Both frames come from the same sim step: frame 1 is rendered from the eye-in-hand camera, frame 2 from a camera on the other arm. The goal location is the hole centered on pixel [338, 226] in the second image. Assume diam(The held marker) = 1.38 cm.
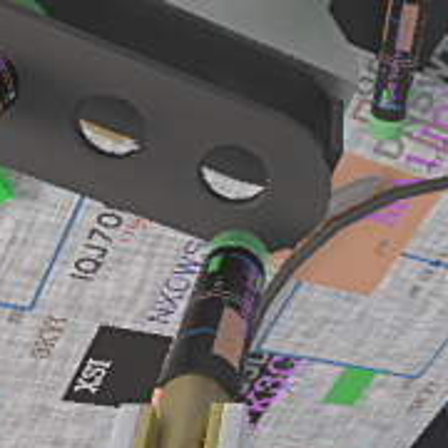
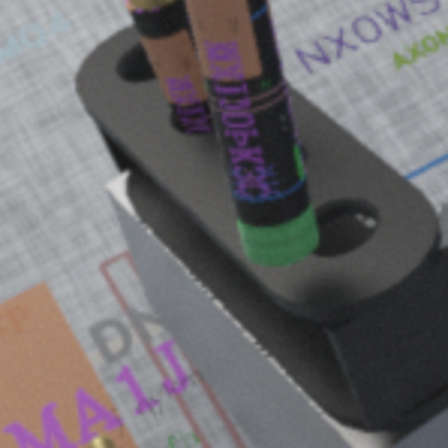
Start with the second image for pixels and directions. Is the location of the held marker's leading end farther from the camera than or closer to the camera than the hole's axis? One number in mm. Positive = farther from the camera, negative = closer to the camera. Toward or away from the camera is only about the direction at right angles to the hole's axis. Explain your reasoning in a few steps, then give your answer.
The second image: leading end at (282, 248), hole at (338, 226)
The first image: leading end at (237, 257), hole at (234, 177)
Let g be the gap along the axis, d the offset away from the second image's camera, and s the offset to the right in the second image
s ≈ -11.2 mm
In the second image it looks -0.1 mm out along the axis: 0.77 g + 0.63 d + 0.01 s = -0.1
In the first image it looks 4.3 mm across the axis (right is positive): -0.89 d + 0.45 s = 4.3
Solving: g = 8.6 mm, d = -10.5 mm
Answer: -10.5
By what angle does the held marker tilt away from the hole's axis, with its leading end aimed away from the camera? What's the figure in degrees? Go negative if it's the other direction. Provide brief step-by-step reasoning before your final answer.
Leading end at (282, 248)
30 mm back along its center line: (250, 105)
If it were straight, that would be at (231, 123)
The difference has a component of 12.5 px farther from the camera
At about 3.32 px/mm, that's 12.5 / 3.32 = 3.8 mm
Its tail end leans asin(3.8 / 30) = 7° that way, so its leading end points closer to the camera
Answer: -7
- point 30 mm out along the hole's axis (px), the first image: (218, 253)
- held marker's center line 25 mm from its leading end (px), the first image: (223, 306)
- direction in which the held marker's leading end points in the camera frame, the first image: [-0.02, -0.43, 0.90]
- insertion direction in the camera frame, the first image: [-0.01, -0.59, 0.81]
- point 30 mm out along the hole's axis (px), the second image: (292, 105)
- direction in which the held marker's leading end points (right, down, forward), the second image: [0.15, 0.82, 0.55]
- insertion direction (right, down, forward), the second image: [0.25, 0.70, 0.67]
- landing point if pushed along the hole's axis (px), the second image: (296, 282)
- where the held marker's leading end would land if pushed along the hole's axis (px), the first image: (241, 236)
